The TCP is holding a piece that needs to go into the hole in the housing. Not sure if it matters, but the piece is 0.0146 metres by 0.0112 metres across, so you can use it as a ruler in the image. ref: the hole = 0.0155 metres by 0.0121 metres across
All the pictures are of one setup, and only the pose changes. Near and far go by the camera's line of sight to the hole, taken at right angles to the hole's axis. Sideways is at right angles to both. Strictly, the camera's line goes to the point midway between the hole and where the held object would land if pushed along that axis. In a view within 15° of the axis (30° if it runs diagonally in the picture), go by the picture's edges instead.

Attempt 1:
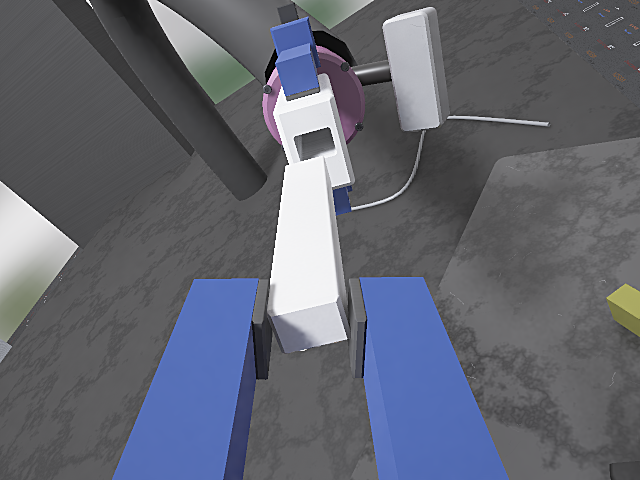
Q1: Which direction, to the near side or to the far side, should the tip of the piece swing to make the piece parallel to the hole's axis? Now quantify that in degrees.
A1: 0°
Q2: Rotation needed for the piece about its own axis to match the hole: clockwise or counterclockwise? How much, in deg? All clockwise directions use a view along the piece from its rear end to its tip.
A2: 0°
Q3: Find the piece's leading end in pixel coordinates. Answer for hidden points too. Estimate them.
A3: (308, 174)
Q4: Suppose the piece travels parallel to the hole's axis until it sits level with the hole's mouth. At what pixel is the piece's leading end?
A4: (308, 155)

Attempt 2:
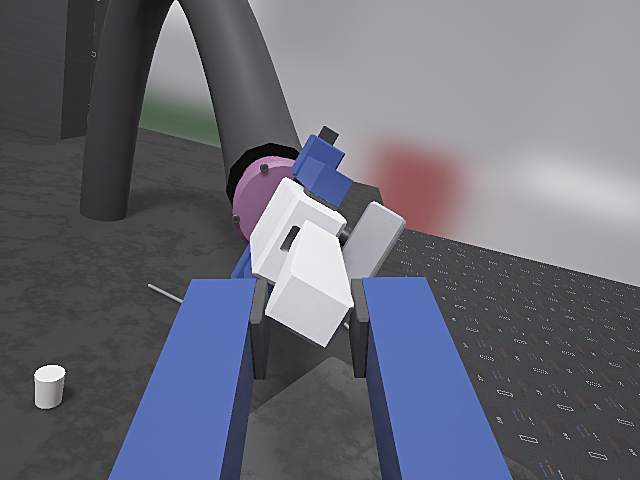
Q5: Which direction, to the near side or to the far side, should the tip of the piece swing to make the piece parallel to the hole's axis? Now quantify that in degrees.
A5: Near side, 10°
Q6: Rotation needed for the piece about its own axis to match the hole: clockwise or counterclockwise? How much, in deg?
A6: 0°
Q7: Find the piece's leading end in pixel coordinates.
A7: (315, 241)
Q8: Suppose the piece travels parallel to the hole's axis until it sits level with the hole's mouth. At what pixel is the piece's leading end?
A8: (310, 233)

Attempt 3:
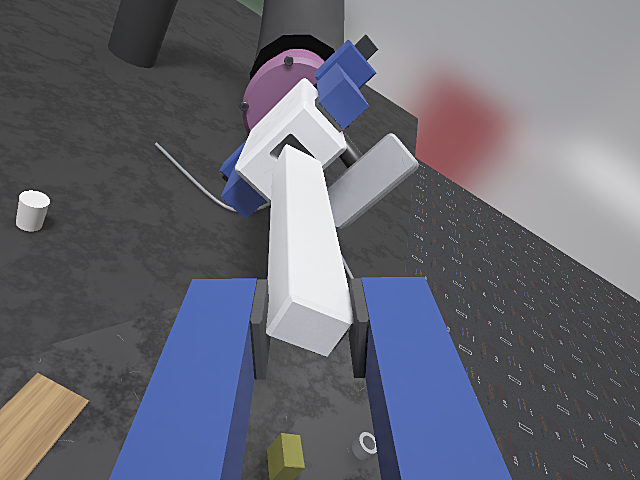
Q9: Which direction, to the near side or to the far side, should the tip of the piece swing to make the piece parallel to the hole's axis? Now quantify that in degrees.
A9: Far side, 2°
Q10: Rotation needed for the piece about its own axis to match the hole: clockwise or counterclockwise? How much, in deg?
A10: Clockwise, 18°
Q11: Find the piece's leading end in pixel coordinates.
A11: (296, 165)
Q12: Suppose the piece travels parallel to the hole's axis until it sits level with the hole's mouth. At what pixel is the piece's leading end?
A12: (297, 155)

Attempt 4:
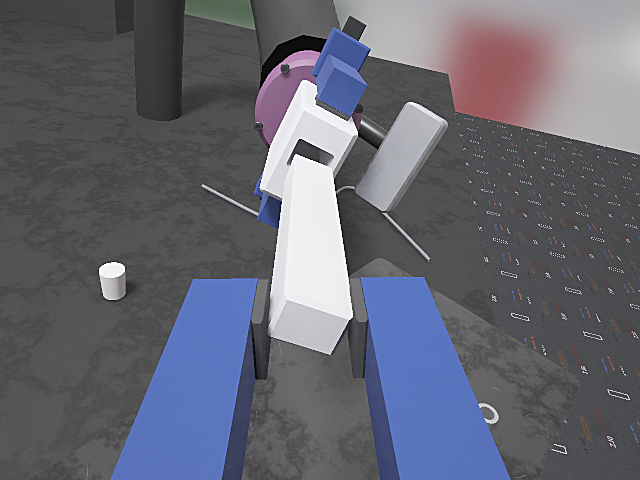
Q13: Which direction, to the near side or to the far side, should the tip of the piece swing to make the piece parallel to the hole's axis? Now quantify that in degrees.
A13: 0°
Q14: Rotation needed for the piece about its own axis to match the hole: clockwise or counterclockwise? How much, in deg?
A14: Clockwise, 5°
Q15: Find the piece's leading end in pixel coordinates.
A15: (308, 174)
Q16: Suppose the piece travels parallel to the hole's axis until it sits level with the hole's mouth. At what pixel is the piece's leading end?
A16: (308, 164)

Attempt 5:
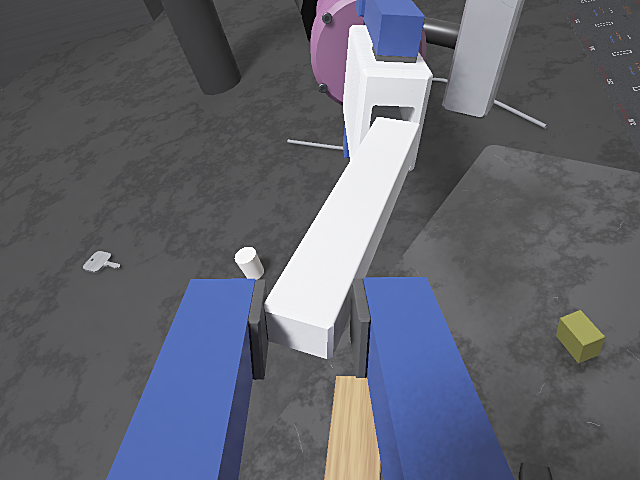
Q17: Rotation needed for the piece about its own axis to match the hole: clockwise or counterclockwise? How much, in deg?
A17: Clockwise, 3°
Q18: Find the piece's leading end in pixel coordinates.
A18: (396, 134)
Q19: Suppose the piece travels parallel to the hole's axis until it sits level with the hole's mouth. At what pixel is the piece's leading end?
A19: (391, 117)

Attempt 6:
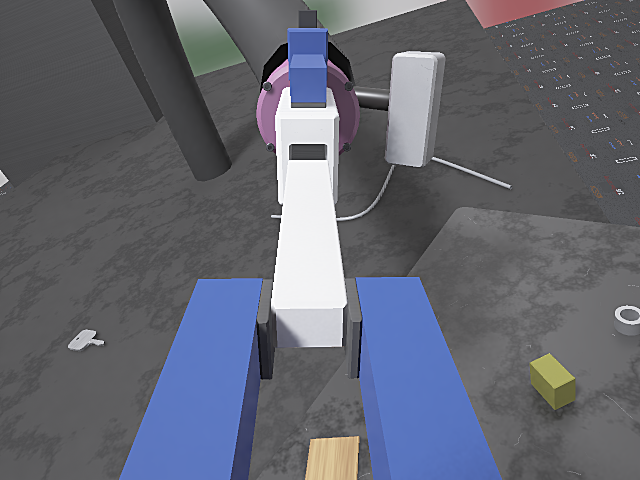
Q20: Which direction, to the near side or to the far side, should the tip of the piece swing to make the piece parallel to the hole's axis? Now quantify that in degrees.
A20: 0°
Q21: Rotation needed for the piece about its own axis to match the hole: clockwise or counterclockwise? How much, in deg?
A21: 0°
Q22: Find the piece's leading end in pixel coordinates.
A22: (308, 174)
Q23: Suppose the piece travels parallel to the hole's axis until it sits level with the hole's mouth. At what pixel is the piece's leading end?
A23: (308, 158)

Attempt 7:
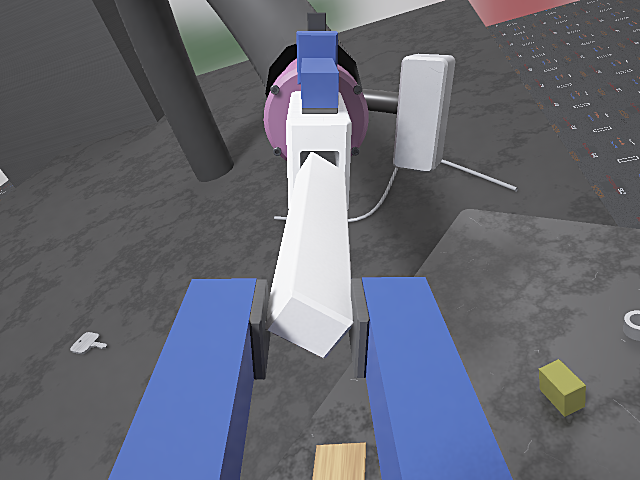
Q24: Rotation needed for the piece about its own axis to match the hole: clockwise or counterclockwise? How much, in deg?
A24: Counterclockwise, 32°
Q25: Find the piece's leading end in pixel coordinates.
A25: (320, 173)
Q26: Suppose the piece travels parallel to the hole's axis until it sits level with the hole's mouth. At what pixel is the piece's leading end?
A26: (319, 161)

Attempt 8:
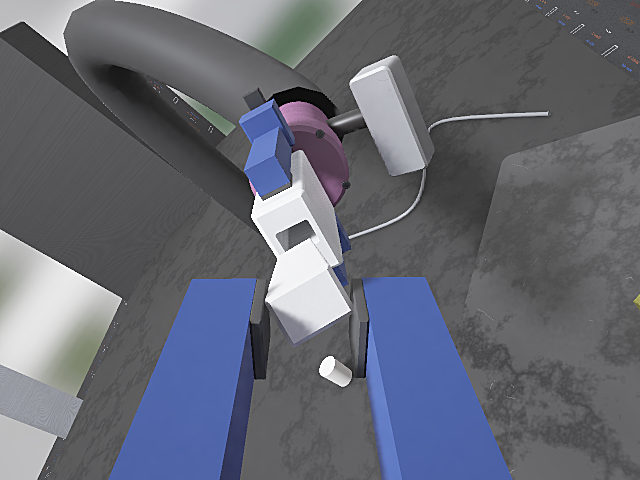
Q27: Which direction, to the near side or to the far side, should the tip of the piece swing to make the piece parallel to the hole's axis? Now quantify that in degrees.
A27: Near side, 23°
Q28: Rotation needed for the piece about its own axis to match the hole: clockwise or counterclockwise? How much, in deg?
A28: Clockwise, 2°
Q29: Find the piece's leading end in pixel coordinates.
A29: (301, 259)
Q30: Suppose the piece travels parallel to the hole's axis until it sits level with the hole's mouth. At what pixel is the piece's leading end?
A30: (300, 239)
